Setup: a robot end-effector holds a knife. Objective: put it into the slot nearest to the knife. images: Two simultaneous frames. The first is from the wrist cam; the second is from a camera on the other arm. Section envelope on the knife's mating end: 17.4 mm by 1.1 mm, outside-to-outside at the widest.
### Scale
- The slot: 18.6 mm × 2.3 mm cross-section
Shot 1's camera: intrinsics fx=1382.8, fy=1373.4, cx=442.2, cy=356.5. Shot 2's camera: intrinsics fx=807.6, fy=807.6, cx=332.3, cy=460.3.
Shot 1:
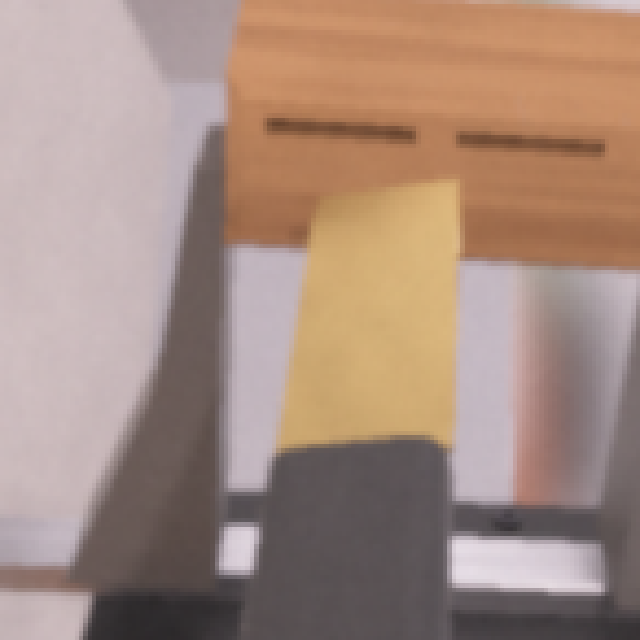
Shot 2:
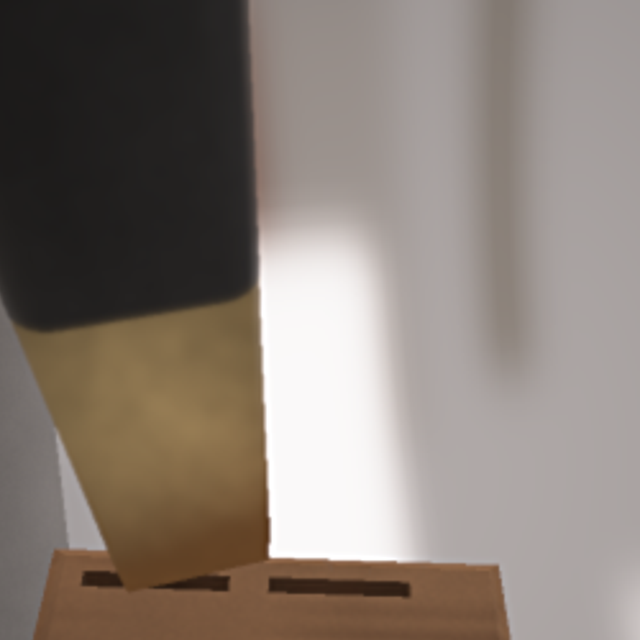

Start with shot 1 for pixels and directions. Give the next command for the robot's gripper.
Swing the knife's back end 3° to the right and 5° toward the viewer, pivoting on its tip. Roll it 15° clockwise, as seen from its back end. Shift the knife 0.59 cm to the left and 0.36 cm toward the viewer. Then slide it straight in.
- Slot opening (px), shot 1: (341, 131)
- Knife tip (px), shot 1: (388, 189)
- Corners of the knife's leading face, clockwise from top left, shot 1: (319, 196), (457, 178), (458, 182), (320, 200)
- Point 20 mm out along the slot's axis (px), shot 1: (336, 212)
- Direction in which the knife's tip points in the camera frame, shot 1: [0.02, -0.65, 0.76]
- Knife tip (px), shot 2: (199, 573)
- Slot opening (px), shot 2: (156, 580)
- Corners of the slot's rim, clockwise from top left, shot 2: (83, 570), (230, 575), (228, 591), (80, 586)
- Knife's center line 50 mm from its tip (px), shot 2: (127, 248)
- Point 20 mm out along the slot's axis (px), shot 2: (141, 488)
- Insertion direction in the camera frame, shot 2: [-0.09, 0.62, 0.78]
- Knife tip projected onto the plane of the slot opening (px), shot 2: (202, 606)
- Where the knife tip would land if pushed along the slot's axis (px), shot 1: (388, 158)
